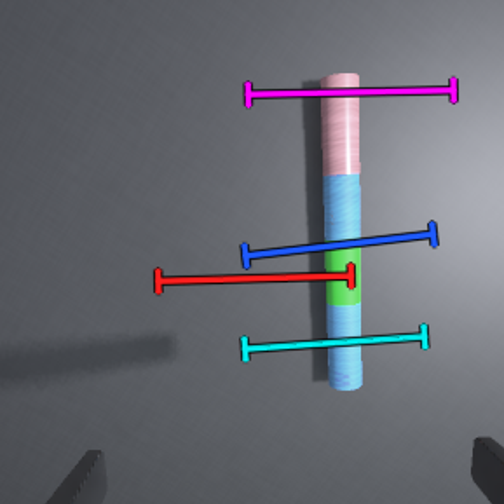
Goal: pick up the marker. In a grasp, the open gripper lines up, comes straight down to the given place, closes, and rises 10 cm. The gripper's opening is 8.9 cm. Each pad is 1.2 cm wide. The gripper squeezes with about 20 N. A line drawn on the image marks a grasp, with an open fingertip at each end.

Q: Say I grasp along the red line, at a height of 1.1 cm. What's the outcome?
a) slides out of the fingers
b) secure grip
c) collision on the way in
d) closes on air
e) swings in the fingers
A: c
